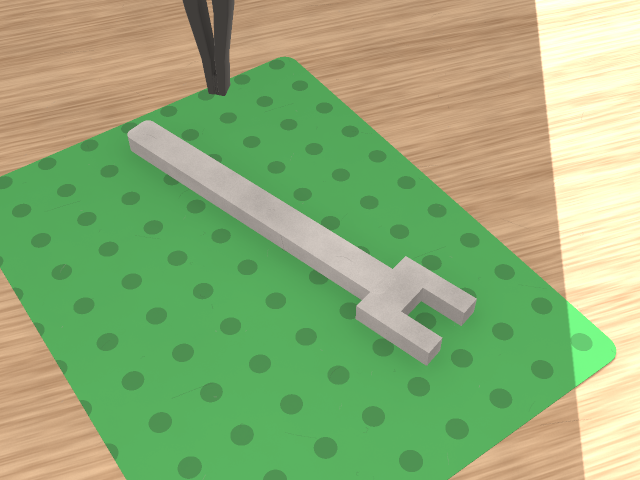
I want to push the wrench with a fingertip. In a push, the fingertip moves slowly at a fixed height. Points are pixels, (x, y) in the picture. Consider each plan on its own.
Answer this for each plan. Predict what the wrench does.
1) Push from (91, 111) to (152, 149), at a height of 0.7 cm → It slides along with almost no turn.
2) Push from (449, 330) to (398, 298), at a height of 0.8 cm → It slides along with almost no turn.
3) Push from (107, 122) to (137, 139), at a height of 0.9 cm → It slides along with almost no turn.
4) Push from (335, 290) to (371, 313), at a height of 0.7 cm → It slides along with almost no turn.
